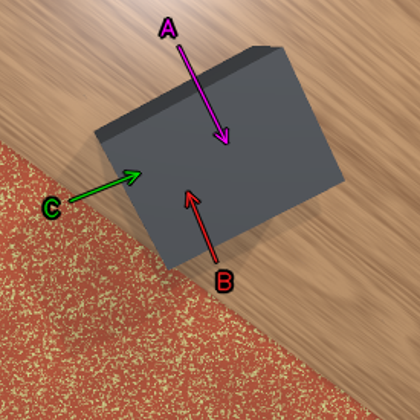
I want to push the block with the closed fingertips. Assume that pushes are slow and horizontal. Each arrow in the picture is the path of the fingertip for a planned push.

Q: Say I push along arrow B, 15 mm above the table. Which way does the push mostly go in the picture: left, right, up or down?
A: up

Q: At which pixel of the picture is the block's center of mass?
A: (211, 154)

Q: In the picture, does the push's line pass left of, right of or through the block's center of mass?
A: Left of it

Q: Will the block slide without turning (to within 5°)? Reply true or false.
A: false
